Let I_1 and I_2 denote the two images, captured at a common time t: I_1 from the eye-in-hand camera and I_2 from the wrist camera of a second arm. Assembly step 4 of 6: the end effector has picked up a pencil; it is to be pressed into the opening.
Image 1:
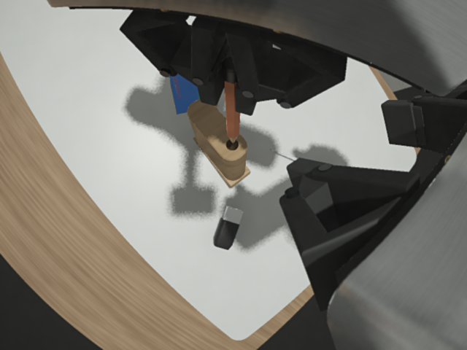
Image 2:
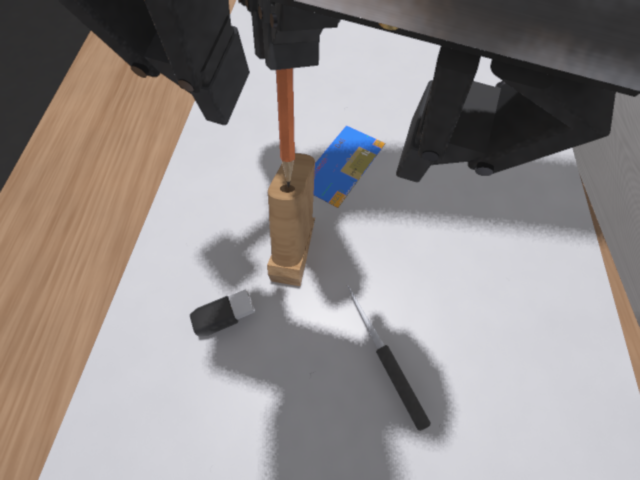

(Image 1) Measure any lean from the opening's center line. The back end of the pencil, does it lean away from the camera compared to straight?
No
